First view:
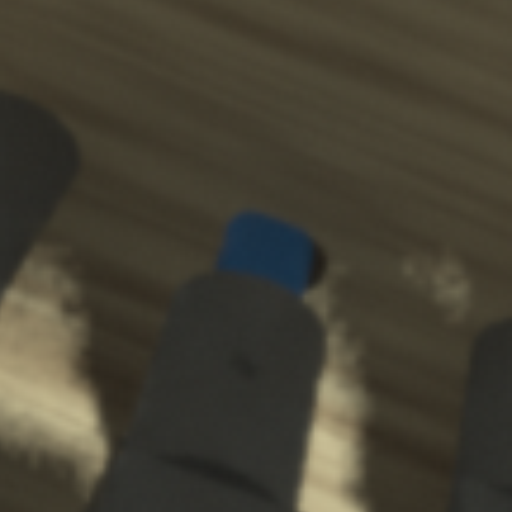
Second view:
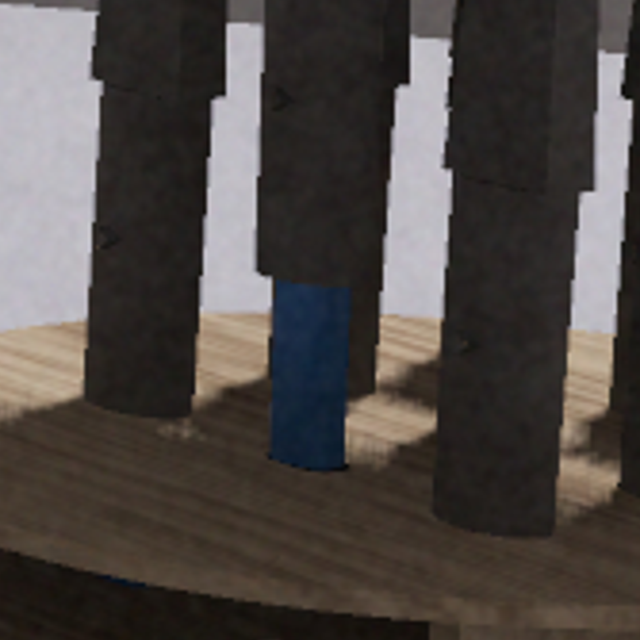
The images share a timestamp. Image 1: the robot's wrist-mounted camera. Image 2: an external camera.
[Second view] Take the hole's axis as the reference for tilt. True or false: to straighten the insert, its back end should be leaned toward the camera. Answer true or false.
true
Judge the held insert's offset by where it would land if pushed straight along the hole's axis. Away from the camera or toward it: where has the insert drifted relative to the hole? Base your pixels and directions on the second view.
Toward it
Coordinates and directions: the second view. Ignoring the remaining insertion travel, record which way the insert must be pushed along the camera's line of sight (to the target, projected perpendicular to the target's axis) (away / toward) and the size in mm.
Away, 1 mm
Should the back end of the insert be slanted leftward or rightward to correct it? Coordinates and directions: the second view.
It should be slanted rightward.
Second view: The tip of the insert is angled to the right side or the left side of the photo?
It is angled to the right side.
